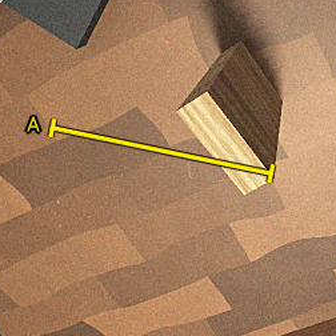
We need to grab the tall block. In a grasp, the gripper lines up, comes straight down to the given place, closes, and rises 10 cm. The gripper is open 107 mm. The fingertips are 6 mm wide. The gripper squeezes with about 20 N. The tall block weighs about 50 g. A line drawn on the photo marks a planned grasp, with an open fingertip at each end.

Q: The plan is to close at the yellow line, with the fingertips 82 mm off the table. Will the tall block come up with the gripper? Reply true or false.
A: false
